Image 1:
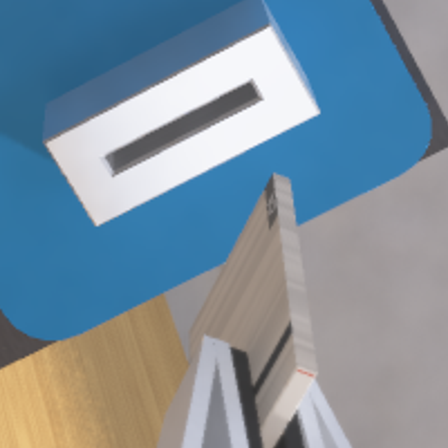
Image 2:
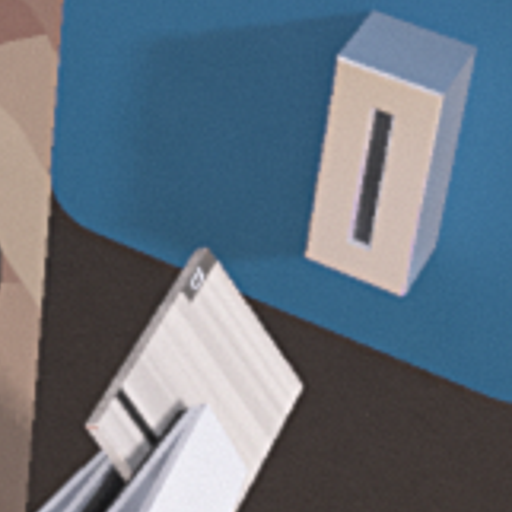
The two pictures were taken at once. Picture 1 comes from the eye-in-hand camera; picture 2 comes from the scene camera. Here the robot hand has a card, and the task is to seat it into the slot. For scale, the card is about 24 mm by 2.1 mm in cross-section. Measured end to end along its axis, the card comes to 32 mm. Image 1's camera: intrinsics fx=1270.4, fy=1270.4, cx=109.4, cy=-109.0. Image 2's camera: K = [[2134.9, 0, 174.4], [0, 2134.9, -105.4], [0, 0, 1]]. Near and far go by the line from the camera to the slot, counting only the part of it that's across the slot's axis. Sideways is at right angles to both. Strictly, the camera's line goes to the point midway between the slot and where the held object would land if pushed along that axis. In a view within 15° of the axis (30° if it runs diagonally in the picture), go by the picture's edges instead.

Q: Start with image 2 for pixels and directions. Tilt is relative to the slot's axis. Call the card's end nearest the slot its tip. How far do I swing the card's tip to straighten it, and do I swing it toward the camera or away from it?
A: 4°, away from the camera
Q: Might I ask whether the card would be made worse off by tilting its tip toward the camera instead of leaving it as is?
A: Yes
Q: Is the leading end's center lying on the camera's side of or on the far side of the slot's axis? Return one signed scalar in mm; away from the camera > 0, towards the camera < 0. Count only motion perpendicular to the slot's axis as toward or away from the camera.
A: -5
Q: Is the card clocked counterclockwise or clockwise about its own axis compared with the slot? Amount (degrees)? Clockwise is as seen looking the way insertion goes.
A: 38 deg counterclockwise
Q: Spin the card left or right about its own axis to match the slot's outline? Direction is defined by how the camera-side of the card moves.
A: Right
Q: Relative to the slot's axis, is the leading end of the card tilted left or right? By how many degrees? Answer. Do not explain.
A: 4 deg left
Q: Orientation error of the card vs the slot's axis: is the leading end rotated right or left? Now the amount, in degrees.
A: 4 deg left
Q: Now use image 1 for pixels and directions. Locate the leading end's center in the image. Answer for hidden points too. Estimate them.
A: [237, 256]
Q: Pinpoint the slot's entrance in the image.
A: [181, 128]
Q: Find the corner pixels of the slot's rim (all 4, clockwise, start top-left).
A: [104, 158], [250, 82], [259, 98], [113, 173]
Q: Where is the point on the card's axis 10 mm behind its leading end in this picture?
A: [241, 312]
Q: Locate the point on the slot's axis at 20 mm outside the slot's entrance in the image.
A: [190, 194]
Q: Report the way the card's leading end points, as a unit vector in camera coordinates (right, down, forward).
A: [0.05, -0.34, 0.94]
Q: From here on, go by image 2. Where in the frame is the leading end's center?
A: [250, 318]
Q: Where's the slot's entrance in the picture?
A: [370, 180]
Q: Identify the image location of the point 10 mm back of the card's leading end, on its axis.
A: [219, 371]
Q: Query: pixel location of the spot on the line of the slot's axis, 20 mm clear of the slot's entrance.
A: [315, 258]
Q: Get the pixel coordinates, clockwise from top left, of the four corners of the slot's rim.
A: [373, 110], [391, 117], [367, 247], [350, 240]
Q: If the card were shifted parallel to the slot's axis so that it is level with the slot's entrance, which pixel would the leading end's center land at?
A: [370, 151]
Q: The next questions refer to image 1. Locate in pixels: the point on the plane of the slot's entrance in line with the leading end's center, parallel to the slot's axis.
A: [209, 108]
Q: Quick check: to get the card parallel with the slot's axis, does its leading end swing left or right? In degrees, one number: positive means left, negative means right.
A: 4
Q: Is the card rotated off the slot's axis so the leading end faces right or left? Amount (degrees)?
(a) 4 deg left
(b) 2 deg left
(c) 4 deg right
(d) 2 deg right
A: c
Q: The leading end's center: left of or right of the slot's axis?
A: Right
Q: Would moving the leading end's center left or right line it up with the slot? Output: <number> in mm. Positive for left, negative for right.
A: 5
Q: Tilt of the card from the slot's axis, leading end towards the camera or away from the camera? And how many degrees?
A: 4 deg towards
